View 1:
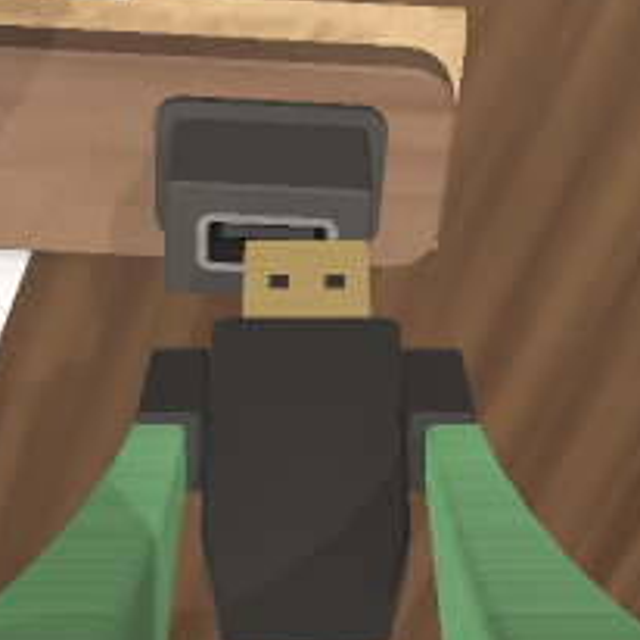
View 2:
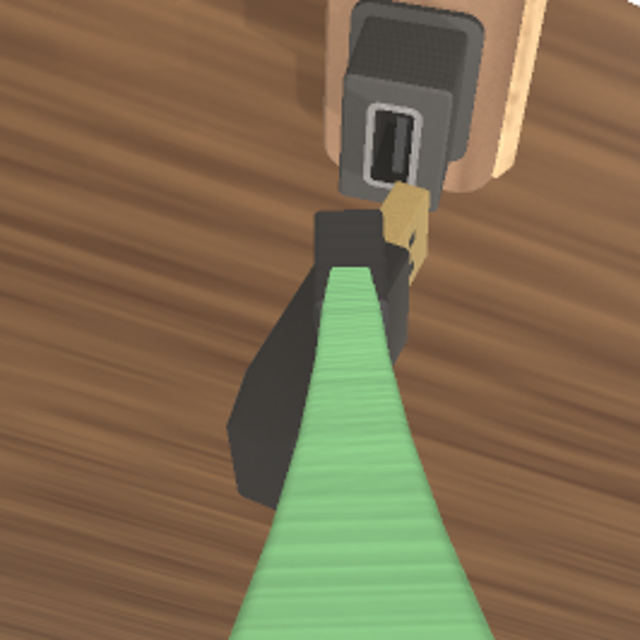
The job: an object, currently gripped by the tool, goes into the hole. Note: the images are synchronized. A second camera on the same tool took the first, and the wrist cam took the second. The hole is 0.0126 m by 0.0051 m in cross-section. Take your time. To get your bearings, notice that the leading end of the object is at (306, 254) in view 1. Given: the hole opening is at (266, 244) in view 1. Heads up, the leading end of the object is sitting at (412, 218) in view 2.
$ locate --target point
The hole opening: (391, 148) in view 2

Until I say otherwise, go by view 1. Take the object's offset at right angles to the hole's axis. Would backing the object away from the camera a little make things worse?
No

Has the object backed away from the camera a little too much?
No

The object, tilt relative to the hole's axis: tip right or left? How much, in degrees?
0°

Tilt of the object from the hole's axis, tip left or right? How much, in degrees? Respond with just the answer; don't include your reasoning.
0°

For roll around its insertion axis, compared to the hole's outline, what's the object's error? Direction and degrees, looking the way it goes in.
Counterclockwise 3°

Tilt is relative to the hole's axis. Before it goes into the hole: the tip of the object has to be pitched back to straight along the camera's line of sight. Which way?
Away from the lens

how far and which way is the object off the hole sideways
4.1 mm right
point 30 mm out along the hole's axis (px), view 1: (259, 439)
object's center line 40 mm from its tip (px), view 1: (305, 615)
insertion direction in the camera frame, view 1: [0.00, -0.66, 0.75]
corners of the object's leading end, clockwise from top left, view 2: (396, 179), (430, 189), (427, 255), (395, 245)
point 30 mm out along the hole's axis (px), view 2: (338, 324)
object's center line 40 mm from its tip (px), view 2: (267, 467)
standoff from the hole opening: 7.9 mm
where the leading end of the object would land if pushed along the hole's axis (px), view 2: (423, 176)
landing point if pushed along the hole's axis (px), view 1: (306, 209)

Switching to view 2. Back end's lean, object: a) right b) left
b

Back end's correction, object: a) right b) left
a
